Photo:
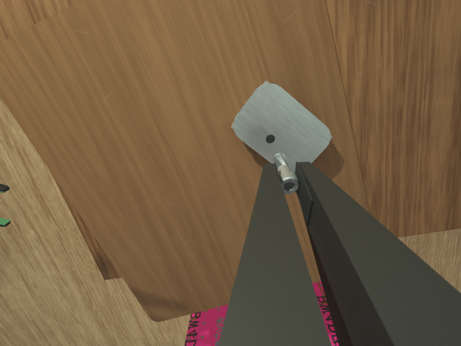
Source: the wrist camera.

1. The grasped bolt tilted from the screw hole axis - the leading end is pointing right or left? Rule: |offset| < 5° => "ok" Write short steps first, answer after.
Leading end at [279, 157]
30 mm back along its center line: [287, 182]
If it were straight, that would be at [287, 172]
The difference has a component of 1.5 px right
At about 1.7 px/mm, that's 1.5 / 1.7 = 0.9 mm
Its tail end leans asin(0.9 / 30) = 2° that way, so its leading end points left
Answer: ok
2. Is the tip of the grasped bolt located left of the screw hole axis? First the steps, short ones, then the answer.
Leading end at [279, 157], screw hole at [270, 139]
Gap along the axis ≈ 69.5 mm
Pushed straight in, it lands at [267, 137]
Its miss has a component of 2.8 px left
Scale that way ≈ 1.02 px/mm
Offset = 2.8 / 1.02 = 2.7 mm
Answer: yes
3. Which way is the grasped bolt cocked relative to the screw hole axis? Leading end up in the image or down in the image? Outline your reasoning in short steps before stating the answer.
Leading end at [279, 157]
30 mm back along its center line: [287, 182]
If it were straight, that would be at [287, 172]
The difference has a component of 9.8 px down in the image
At about 1.58 px/mm, that's 9.8 / 1.58 = 6.2 mm
Its tail end leans asin(6.2 / 30) = 12° that way, so its leading end points up in the image
Answer: up
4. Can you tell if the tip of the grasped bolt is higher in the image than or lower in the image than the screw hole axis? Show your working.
Leading end at [279, 157], screw hole at [270, 139]
Gap along the axis ≈ 69.5 mm
Pushed straight in, it lands at [267, 137]
Its miss has a component of 2.1 px up in the image
Scale that way ≈ 1.01 px/mm
Offset = 2.1 / 1.01 = 2.1 mm
Answer: higher
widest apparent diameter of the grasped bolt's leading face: 11 px
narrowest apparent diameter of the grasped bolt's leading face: 9 px
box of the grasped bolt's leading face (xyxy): [273, 152, 284, 162]
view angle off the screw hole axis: 15°
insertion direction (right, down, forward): [0.04, -0.35, 0.94]
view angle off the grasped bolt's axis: 31°
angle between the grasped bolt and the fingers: 3°
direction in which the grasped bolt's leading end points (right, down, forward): [0.01, -0.53, 0.84]
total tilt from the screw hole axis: 12°
